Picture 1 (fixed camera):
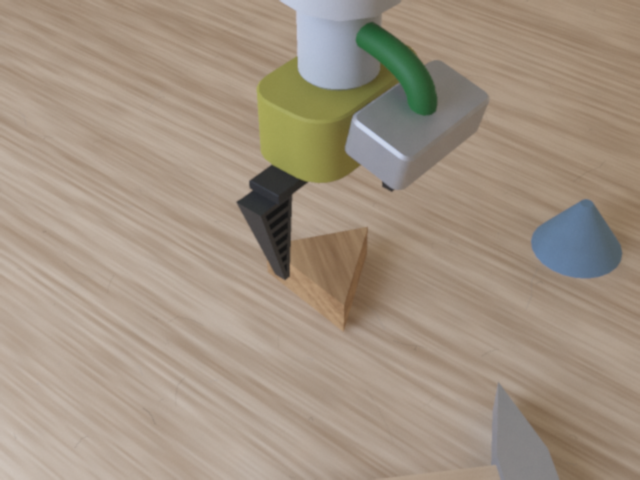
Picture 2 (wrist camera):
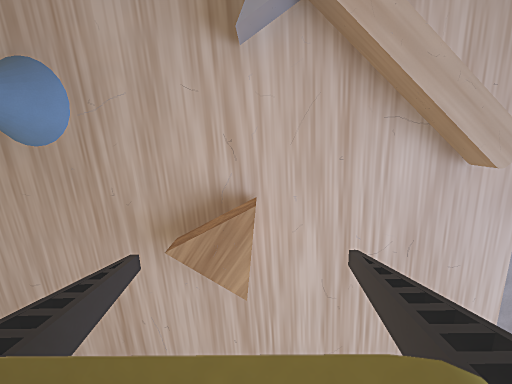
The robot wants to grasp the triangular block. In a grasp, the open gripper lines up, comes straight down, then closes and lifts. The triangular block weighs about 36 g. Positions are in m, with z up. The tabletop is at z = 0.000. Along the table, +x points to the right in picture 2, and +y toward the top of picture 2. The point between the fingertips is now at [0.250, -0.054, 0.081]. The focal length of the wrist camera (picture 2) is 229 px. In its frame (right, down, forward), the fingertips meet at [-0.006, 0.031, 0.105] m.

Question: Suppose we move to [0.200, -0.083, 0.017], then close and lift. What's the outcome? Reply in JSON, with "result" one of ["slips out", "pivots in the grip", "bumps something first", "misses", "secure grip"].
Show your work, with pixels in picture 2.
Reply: Open fingertips: [123, 251] and [247, 248]
Their height above the table: 0.017 m
Way in: a finger hits the triangular block at [250, 258].
Answer: {"result": "bumps something first"}

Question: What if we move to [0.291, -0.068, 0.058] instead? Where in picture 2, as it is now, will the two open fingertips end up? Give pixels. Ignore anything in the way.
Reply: [235, 263] and [406, 259]

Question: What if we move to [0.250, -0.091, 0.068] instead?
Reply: [159, 310] and [333, 307]

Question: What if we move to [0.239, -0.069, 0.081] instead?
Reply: [121, 289] and [323, 285]

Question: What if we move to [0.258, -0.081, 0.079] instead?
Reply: [164, 309] and [359, 306]

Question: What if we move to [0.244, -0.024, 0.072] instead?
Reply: [132, 194] and [335, 188]

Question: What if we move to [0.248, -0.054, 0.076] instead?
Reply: [142, 256] and [342, 252]

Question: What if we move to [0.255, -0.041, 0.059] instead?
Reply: [166, 219] and [345, 214]
